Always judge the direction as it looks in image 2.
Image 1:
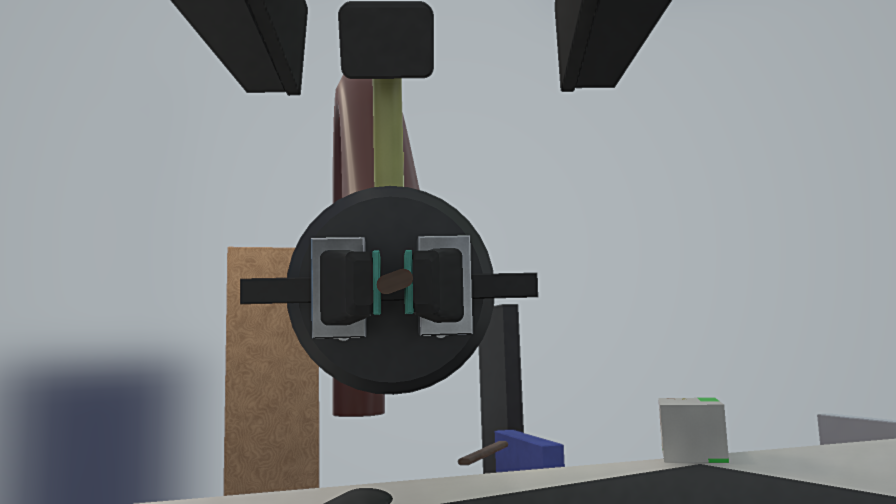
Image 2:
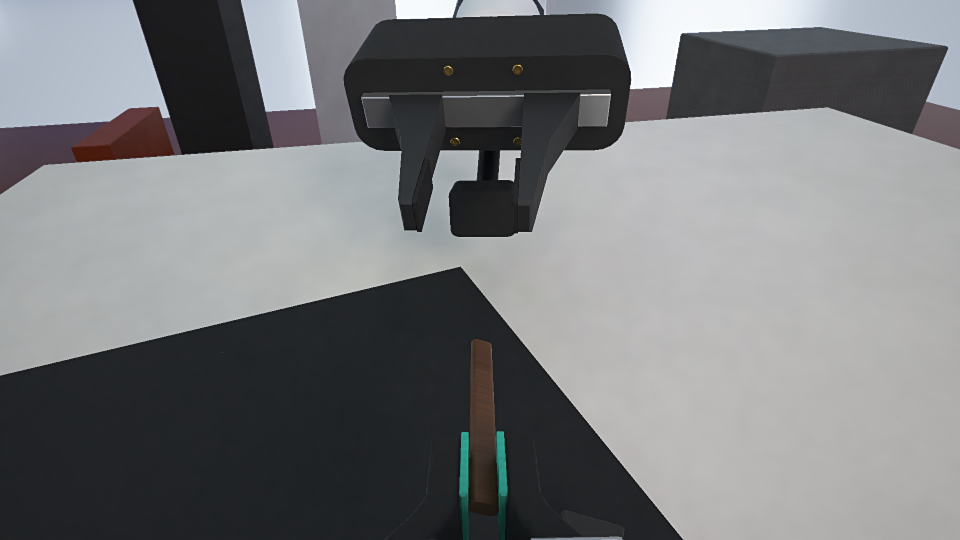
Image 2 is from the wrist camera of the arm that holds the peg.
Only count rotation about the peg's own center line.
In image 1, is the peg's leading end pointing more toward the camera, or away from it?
Toward
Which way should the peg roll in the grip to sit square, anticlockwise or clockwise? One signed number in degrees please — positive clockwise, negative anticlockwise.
-19
